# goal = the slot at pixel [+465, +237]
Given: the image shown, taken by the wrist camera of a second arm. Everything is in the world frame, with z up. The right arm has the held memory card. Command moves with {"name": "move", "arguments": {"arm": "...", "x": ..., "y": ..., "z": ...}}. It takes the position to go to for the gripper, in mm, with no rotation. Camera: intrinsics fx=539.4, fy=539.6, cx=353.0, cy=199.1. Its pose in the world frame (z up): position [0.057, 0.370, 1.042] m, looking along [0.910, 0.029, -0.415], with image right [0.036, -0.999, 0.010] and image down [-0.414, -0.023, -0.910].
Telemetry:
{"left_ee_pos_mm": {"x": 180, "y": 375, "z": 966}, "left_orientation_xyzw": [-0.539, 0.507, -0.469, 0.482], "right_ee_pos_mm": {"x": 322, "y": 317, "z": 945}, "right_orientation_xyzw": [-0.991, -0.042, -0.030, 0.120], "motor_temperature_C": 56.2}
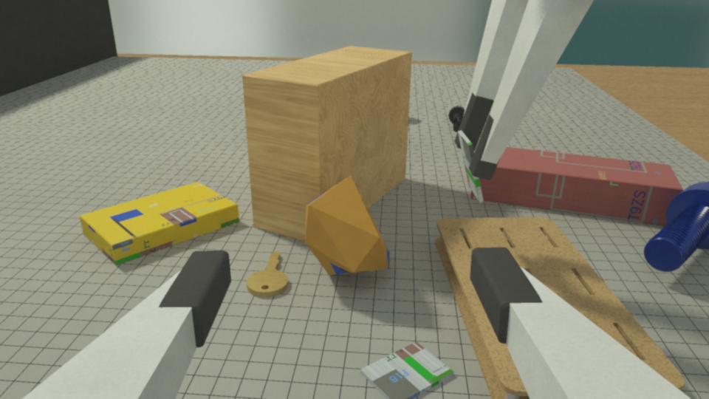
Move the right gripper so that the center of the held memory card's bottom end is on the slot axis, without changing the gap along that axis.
{"name": "move", "arguments": {"arm": "right", "x": 334, "y": 317, "z": 945}}
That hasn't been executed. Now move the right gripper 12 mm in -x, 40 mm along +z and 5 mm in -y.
{"name": "move", "arguments": {"arm": "right", "x": 310, "y": 312, "z": 985}}
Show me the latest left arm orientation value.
[-0.539, 0.507, -0.469, 0.482]
